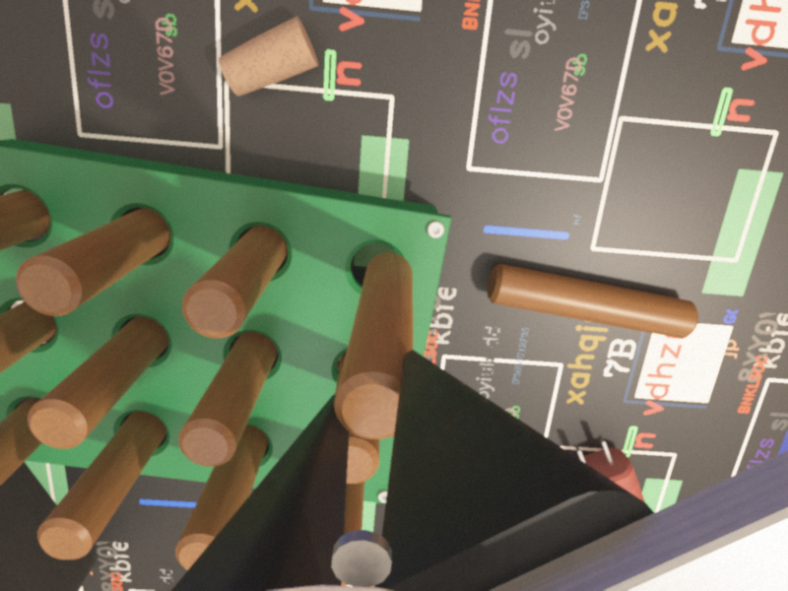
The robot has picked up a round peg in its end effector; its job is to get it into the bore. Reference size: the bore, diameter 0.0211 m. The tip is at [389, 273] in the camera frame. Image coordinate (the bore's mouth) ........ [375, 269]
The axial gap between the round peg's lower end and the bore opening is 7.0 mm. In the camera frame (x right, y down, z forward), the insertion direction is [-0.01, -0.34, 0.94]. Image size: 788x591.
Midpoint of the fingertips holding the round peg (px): [376, 378]
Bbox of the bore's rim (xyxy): [350, 244, 401, 294]
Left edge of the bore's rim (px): [350, 269]
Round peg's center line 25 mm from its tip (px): [386, 296]
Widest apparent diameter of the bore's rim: 52 px
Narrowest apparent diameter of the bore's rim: 49 px
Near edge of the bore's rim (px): [376, 244]
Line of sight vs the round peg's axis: 19°
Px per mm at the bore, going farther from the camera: 2.4
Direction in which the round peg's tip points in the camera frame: [0.03, -0.36, 0.93]
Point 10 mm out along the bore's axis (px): [375, 277]
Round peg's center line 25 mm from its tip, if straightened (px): [389, 295]
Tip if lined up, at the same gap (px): [375, 275]
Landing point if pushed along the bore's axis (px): [389, 268]
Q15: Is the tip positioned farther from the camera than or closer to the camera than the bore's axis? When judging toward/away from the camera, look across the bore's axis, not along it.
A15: Closer
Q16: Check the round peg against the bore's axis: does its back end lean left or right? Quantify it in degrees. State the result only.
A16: 2° left
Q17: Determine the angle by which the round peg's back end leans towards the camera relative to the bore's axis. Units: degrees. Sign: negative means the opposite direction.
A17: -1
